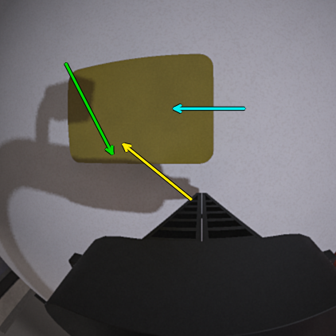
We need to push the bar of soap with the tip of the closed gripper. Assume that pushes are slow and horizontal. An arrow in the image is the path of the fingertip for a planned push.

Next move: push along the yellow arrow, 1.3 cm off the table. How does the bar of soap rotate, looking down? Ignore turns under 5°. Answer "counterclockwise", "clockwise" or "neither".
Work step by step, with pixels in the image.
The push goes from [190, 199] to [123, 144].
In the image, it goes mostly left.
The center of mass is at [137, 111].
The push's line passes below the center of mass.
Pushing left, below the center of mass, turns it clockwise.
Answer: clockwise
